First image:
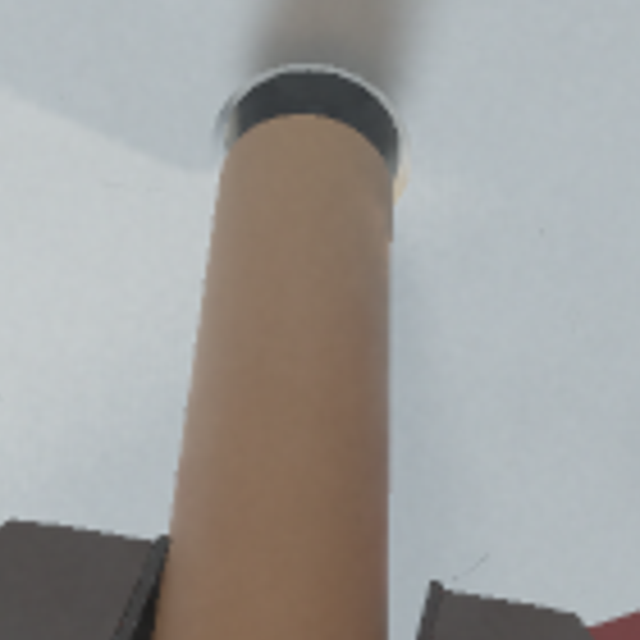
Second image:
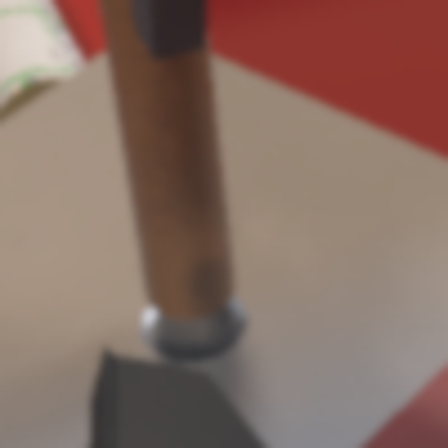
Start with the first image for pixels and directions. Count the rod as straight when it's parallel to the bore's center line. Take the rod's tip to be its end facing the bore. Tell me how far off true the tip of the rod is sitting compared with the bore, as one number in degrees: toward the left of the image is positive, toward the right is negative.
2°

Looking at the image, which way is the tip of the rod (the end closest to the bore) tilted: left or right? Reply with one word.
left

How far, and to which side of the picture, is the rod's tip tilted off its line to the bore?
2° to the left
